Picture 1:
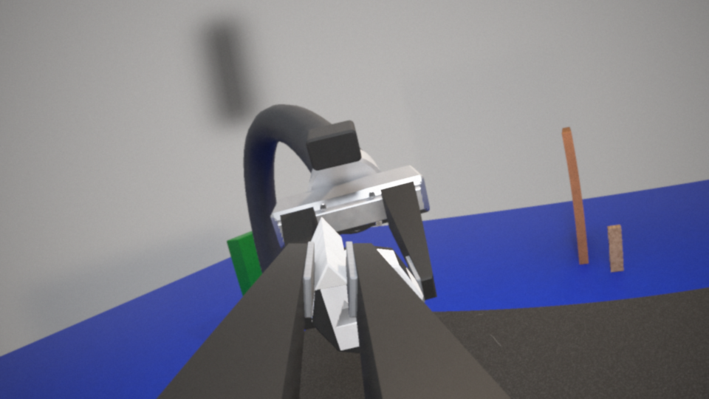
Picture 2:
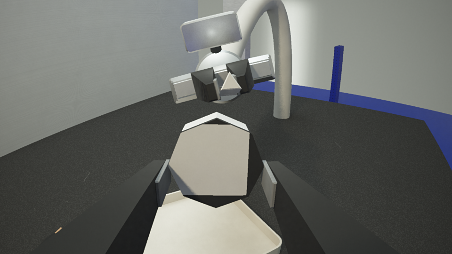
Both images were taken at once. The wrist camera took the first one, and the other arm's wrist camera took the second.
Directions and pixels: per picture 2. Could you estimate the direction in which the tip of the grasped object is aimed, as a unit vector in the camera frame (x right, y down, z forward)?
[0.06, 0.00, -1.00]
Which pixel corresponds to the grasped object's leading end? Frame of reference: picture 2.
(230, 83)
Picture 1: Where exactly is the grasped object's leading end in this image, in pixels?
(324, 231)
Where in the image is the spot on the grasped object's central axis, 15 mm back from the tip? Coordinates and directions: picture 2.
(228, 88)
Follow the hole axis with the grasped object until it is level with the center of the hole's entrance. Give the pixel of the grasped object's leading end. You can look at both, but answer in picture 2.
(230, 83)
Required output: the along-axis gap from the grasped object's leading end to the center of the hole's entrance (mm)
2.1
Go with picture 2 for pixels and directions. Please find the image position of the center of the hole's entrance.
(229, 154)
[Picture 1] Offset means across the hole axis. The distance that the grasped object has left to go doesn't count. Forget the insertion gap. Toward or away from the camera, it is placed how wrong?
Too much toward the camera
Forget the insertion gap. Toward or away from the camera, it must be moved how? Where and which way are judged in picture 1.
Away from the camera
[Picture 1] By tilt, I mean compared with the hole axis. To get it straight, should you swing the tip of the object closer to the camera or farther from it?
farther
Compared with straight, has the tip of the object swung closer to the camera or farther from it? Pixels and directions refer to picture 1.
closer
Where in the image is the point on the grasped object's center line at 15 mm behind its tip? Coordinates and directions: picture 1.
(328, 258)
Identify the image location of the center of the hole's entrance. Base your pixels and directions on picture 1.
(349, 316)
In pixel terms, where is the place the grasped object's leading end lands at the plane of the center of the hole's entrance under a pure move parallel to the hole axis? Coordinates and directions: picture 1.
(324, 229)
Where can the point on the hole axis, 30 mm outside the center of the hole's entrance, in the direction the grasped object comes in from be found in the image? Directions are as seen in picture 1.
(354, 367)
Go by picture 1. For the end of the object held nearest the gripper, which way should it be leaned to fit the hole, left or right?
left
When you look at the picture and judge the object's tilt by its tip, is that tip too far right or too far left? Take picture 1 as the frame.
The tip is too far left.
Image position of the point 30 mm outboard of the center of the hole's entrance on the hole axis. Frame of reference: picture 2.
(227, 137)
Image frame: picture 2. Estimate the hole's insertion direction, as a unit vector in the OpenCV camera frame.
[0.03, 0.23, -0.97]
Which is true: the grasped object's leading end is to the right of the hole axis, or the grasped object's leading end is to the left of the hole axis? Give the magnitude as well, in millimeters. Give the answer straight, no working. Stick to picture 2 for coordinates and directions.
0.3 mm right
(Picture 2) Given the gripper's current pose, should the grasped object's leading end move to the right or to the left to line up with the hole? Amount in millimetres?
0.3 mm left
